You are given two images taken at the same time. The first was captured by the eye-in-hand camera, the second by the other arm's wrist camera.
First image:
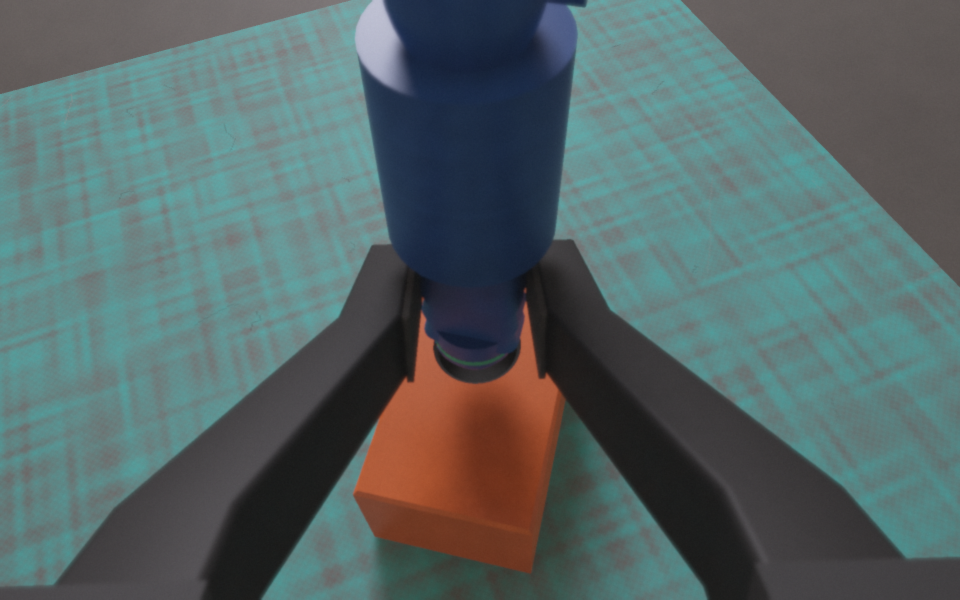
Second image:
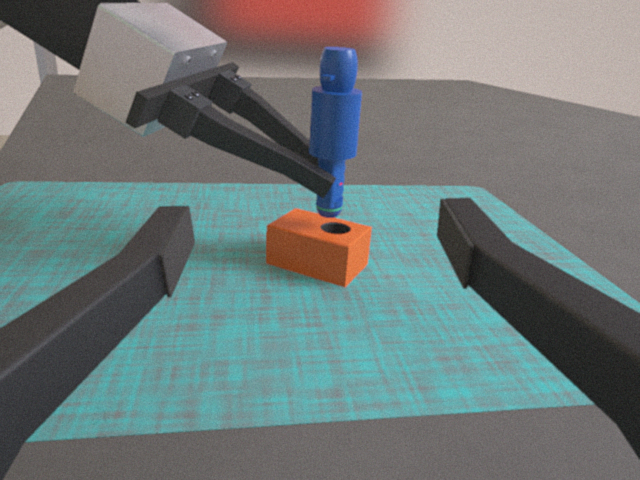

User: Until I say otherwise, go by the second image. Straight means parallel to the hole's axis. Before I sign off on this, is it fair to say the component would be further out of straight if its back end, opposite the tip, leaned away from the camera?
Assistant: No
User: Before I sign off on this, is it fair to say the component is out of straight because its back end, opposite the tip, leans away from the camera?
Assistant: No
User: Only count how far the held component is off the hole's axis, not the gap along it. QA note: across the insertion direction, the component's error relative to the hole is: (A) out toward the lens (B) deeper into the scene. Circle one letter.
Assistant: B
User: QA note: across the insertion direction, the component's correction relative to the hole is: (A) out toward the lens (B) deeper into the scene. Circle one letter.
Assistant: A
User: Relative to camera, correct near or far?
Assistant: Near
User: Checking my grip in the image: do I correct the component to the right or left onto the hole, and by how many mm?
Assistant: Right, 4.9 mm
